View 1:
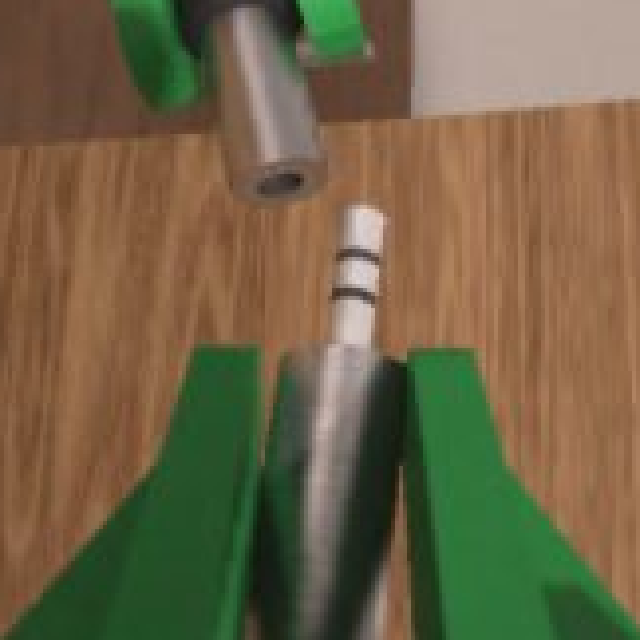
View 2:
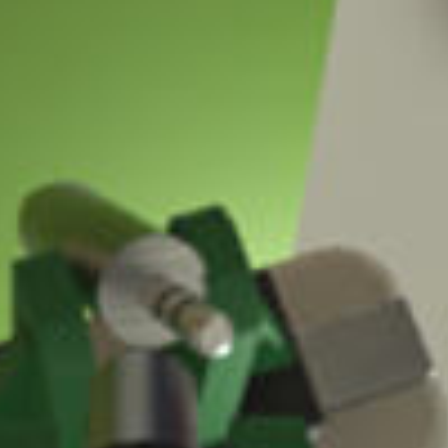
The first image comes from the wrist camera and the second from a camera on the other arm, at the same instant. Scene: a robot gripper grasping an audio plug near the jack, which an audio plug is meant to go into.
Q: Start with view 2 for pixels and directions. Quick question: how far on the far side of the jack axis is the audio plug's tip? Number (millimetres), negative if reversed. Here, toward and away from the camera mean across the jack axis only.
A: -3.2

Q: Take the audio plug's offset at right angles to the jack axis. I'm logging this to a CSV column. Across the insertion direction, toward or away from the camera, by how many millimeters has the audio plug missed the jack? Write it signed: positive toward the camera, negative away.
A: 3.2

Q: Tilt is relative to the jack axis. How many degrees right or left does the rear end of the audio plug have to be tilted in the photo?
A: 19° right.

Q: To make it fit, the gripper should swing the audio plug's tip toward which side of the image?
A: Left

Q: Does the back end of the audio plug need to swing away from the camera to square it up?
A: No

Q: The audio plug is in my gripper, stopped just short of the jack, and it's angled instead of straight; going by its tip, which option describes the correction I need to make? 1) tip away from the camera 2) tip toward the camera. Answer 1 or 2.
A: 1

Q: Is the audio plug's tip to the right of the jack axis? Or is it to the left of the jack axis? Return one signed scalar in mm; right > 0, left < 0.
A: +5.9

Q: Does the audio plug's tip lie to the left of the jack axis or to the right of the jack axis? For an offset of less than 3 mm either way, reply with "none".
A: Right

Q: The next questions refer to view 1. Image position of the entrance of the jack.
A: (280, 184)

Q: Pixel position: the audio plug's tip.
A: (363, 213)

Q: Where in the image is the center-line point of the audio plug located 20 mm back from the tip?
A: (334, 444)

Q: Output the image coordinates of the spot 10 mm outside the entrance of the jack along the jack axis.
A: (308, 297)

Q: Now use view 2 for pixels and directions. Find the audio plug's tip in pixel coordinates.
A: (215, 336)

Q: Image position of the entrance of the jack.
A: (142, 397)

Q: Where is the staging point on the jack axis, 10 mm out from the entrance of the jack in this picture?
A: (141, 338)

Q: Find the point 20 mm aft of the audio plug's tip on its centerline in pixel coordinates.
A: (131, 276)

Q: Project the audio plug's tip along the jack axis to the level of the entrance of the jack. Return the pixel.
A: (217, 353)

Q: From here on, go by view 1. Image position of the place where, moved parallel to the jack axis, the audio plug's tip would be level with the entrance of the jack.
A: (355, 182)

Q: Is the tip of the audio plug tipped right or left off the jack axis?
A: Right

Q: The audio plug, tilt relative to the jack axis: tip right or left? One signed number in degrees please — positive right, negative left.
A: +20

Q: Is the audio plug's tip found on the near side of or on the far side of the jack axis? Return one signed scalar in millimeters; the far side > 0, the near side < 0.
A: +3.2

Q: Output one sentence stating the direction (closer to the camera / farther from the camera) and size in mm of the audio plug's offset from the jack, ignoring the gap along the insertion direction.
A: The audio plug is 3.2 mm farther from the camera.
